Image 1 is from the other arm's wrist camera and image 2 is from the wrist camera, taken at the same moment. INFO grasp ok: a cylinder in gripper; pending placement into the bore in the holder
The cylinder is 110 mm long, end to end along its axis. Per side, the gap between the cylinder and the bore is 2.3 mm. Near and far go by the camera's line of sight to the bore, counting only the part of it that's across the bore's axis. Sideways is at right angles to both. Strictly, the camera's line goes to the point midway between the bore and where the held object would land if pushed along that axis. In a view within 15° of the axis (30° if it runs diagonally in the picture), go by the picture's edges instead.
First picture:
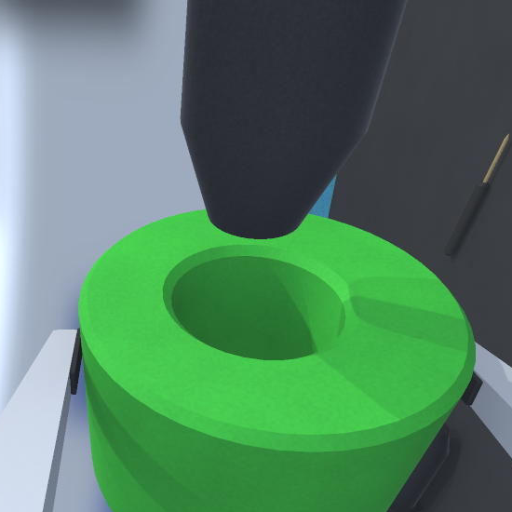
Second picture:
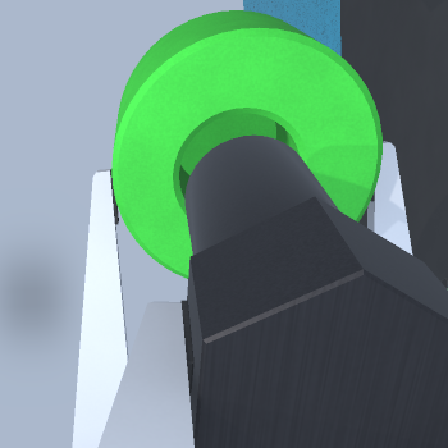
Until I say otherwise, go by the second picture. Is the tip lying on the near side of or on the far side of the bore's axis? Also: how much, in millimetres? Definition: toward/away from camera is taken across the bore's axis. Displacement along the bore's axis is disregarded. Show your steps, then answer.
The second picture: tip at x=238, y=174, bore at x=240, y=175
The first picture: tip at x=253, y=215, bore at x=257, y=294
Let g be the gap along the axis, d the offset away from the second picture's camera, and s the offset to the right in the second picture
s ≈ -0.3 mm
In the second picture it looks -0.3 mm out along the axis: 0.33 g + 0.95 d = -0.3
In the first picture it looks 15.4 mm out along the axis: 0.81 g - 0.48 d + 0.35 s = 15.4
Solving: g = 15.7 mm, d = -5.8 mm
Answer: 5.8 mm to the near side
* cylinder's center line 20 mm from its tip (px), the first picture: x=271, y=112
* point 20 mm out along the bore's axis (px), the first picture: x=274, y=209
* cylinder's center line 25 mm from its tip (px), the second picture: x=251, y=205
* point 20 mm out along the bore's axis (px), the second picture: x=249, y=197
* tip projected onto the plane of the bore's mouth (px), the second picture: x=232, y=158
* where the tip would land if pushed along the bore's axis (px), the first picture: x=242, y=279

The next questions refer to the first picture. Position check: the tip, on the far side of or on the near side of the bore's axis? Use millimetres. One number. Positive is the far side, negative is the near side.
4.6
